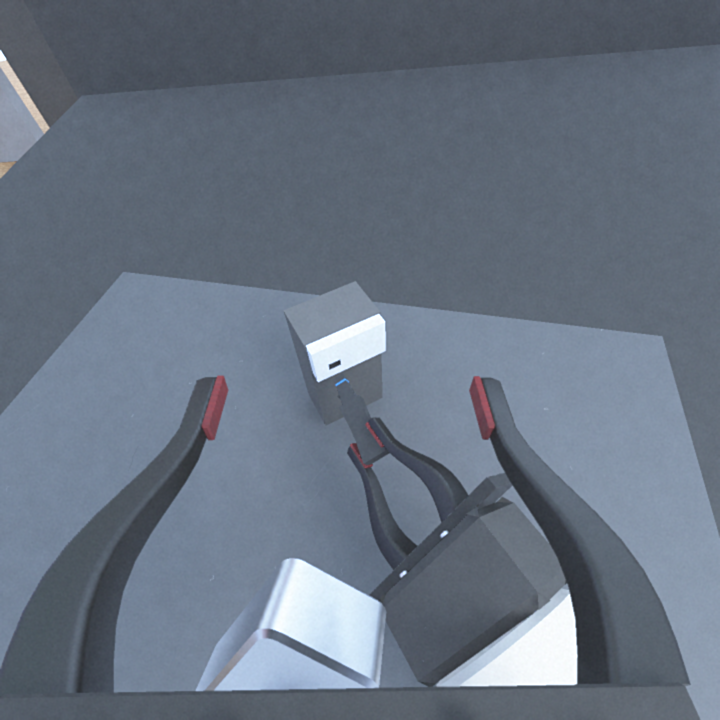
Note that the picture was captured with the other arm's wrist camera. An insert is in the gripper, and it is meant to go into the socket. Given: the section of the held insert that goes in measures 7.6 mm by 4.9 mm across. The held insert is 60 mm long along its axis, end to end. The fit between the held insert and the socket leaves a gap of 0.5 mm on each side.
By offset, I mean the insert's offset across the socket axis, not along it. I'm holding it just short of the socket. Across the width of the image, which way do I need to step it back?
To the right.
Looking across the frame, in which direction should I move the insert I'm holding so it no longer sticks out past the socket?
To the right.
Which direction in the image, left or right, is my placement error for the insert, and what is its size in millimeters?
Left, 2.0 mm
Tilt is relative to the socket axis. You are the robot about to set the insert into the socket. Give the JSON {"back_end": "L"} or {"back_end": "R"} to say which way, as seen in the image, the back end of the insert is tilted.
{"back_end": "L"}
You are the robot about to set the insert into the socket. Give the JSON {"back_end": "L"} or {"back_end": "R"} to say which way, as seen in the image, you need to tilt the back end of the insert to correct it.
{"back_end": "R"}
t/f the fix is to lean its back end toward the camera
true
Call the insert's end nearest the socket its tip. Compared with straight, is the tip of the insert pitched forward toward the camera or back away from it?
The tip is pitched forward toward the camera.
